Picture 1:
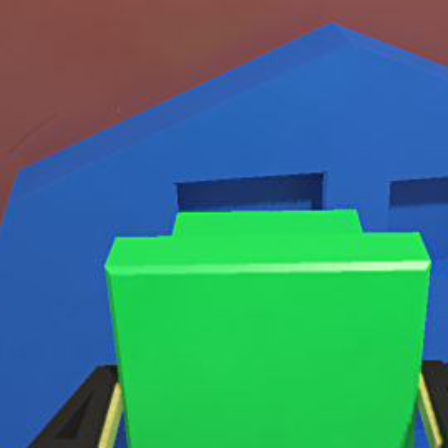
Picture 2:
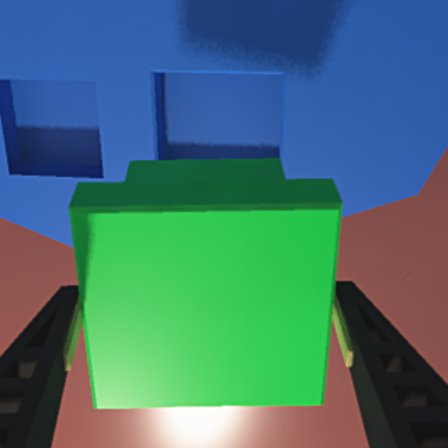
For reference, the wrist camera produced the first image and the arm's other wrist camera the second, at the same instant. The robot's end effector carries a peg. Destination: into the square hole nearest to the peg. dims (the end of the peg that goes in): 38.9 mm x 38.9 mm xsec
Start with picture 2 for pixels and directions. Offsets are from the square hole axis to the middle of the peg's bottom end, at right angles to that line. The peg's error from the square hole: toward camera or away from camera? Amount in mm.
Away from camera, 10.3 mm.
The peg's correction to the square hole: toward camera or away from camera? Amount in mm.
Toward camera, 10.3 mm.
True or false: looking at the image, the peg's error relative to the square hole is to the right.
True
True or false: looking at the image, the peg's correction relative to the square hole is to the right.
False
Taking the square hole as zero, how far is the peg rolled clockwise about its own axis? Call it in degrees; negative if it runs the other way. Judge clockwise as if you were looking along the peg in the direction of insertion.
0.1
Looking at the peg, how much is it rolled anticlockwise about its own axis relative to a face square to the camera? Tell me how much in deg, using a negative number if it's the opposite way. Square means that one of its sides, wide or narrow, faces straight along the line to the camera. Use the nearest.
0.0
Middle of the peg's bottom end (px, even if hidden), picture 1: [268, 286]
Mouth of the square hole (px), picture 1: [252, 245]
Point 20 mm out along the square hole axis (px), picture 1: [262, 282]
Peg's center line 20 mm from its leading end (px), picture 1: [268, 334]
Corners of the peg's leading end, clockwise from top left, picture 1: [183, 215], [349, 212], [344, 350], [193, 353]
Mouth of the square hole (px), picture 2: [217, 135]
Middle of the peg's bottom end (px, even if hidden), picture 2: [205, 222]
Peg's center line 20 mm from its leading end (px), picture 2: [206, 263]
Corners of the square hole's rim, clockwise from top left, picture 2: [153, 72], [282, 75], [277, 194], [158, 189]
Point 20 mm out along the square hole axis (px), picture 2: [209, 158]
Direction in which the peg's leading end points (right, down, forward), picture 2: [0.00, -0.45, 0.89]
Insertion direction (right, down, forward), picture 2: [0.13, -0.41, 0.90]
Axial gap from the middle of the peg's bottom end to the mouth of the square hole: 39.4 mm
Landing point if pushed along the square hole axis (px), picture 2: [221, 167]
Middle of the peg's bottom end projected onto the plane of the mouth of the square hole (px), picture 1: [247, 210]
